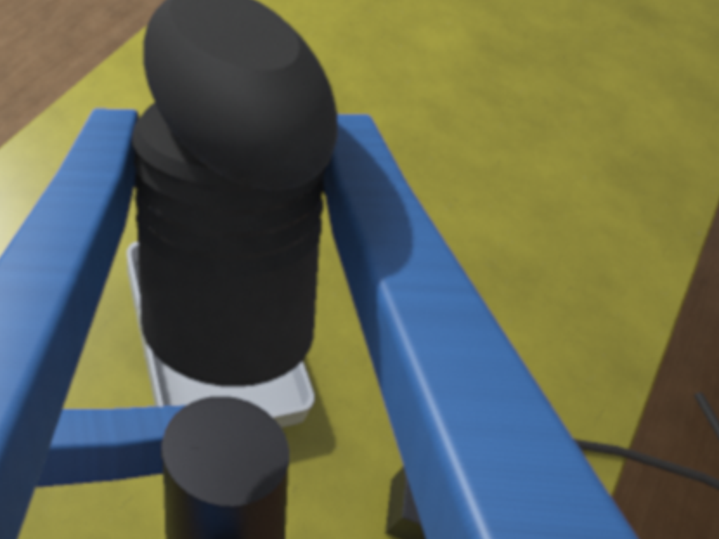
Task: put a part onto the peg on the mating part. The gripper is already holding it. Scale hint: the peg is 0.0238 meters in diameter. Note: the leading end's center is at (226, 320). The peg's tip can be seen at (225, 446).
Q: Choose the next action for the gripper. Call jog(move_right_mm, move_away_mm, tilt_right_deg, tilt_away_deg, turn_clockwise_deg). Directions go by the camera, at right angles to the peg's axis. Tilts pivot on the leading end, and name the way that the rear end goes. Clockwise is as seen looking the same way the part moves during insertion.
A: jog(-0.1, -0.1, 0, 0, 0)
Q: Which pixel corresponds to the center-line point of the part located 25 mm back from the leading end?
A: (227, 198)
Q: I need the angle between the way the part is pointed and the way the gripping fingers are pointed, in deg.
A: 92 deg
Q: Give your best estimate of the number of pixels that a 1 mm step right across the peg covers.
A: 5.4
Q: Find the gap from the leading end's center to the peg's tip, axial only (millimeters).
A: 29.4 mm
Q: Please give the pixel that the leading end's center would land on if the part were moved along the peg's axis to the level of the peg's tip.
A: (225, 445)
